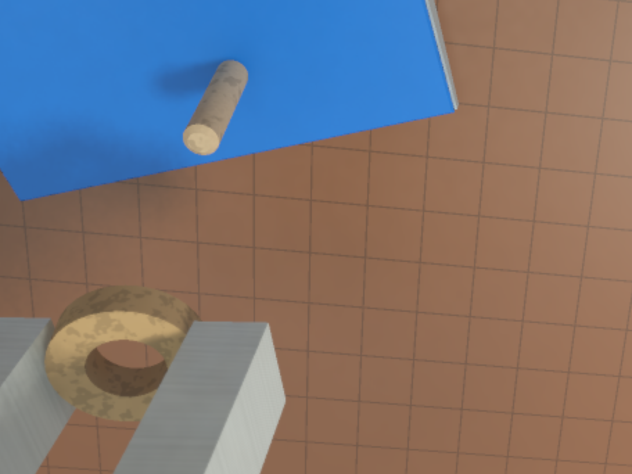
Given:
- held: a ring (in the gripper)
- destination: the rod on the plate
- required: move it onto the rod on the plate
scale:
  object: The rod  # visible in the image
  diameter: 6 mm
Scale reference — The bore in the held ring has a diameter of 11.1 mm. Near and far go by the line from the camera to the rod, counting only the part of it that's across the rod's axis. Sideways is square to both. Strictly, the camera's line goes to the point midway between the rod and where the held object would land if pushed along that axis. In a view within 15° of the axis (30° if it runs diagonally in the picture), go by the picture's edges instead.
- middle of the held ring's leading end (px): [134, 340]
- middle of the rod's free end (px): [199, 142]
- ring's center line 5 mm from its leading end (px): [128, 362]
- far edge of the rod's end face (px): [195, 151]
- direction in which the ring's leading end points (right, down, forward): [-0.21, -0.57, 0.80]
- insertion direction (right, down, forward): [-0.09, -0.58, 0.81]
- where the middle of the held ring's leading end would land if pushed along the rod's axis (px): [186, 221]
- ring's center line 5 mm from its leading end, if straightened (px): [124, 362]
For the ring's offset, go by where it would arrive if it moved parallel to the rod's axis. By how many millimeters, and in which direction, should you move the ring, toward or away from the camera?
16.7 mm toward the camera
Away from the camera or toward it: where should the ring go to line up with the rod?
Toward it
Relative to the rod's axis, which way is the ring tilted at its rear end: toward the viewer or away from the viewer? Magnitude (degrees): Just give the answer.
4° toward
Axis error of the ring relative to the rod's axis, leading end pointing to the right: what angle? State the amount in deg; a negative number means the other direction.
-5
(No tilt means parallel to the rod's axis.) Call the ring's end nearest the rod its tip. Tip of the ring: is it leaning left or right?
Left.
